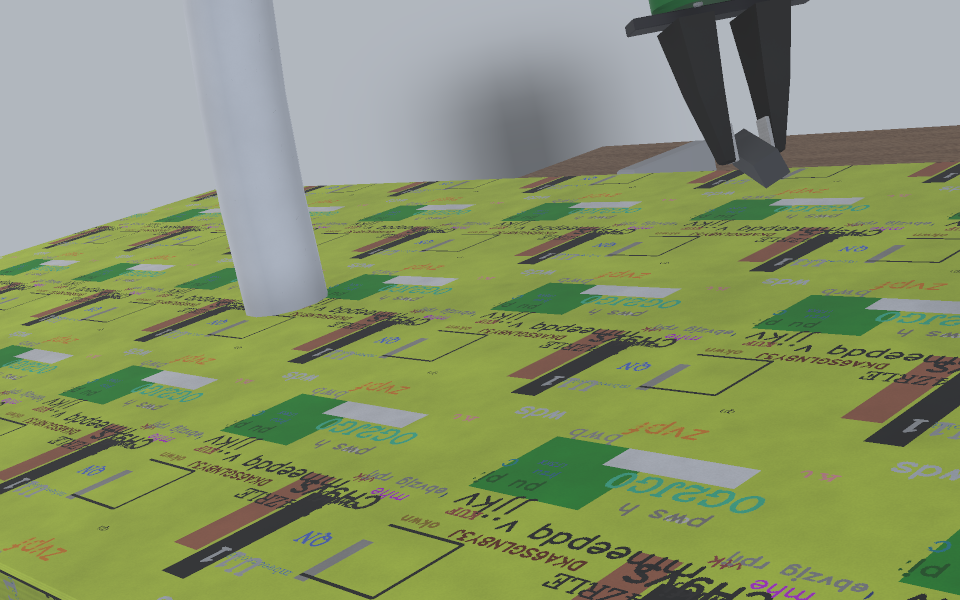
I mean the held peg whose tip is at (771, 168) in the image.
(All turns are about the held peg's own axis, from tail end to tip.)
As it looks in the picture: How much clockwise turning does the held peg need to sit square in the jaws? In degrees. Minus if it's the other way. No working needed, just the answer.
24
